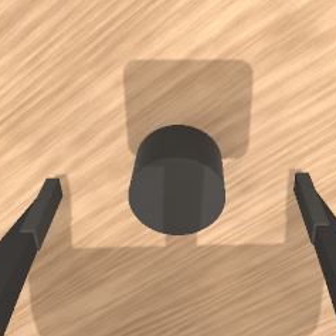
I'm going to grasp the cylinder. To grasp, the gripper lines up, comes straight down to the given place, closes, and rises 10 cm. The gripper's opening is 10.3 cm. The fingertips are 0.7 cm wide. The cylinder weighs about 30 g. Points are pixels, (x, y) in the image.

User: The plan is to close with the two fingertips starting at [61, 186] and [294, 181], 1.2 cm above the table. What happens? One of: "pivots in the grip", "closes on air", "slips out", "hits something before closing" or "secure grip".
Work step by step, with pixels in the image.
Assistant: Way in: clear.
The fingers overlap it by 1.5 cm from their tips.
Width at the pads: 3.9 cm
Once gripped, the pads press on it head-on.
Weight: about 30 g
Center of mass: [178, 179], 0.4 cm horizontally from the middle of where it's gripped
The pads can hold that.
Answer: secure grip
